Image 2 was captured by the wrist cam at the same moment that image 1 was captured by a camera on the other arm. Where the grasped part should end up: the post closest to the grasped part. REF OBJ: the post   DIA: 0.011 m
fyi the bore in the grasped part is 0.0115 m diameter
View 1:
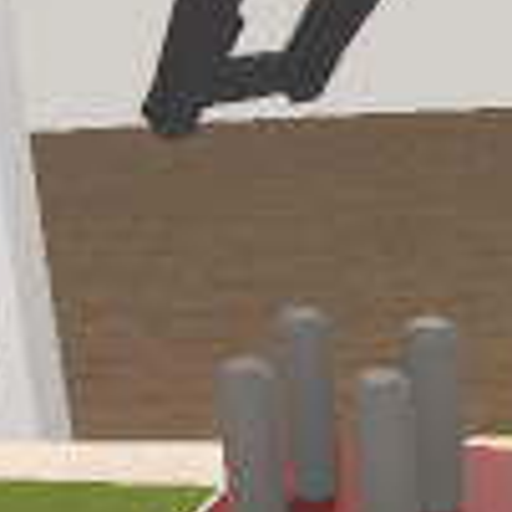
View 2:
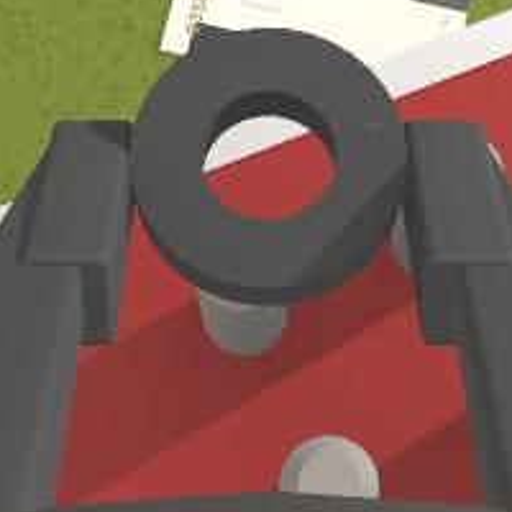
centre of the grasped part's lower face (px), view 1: (239, 94)
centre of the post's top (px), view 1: (242, 363)
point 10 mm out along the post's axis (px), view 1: (236, 312)
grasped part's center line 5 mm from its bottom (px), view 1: (235, 66)
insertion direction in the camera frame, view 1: [0.09, 0.94, 0.33]
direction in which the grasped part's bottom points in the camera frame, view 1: [0.16, 0.96, 0.24]
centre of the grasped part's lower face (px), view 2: (268, 177)
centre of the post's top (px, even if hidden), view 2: (239, 258)
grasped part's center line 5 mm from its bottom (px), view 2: (268, 157)
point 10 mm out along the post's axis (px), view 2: (237, 240)
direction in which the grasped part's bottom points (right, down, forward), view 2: [0.00, 0.38, 0.93]
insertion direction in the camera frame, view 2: [0.01, 0.27, 0.96]
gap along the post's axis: 49.4 mm
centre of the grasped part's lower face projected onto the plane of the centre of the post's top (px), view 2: (270, 280)
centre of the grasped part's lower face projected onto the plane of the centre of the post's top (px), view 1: (265, 360)
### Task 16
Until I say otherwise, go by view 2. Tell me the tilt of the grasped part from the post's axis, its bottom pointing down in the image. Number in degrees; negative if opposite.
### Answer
+6
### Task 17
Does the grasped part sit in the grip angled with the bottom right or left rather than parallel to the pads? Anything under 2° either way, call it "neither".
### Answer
neither
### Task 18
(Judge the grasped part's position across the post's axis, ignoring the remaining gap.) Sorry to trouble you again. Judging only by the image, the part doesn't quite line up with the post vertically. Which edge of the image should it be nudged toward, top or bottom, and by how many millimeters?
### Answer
Top, 2.5 mm
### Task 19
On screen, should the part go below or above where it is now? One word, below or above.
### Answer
above
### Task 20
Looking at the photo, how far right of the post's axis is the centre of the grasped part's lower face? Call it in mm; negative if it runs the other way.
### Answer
+3.6
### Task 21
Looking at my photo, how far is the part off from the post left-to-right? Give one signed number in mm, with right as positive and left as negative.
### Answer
+3.6 mm
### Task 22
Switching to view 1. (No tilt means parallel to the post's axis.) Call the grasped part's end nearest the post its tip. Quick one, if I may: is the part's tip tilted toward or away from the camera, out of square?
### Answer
Toward
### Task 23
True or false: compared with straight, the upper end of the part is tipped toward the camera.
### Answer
False
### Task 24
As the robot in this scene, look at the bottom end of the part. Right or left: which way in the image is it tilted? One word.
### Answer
right
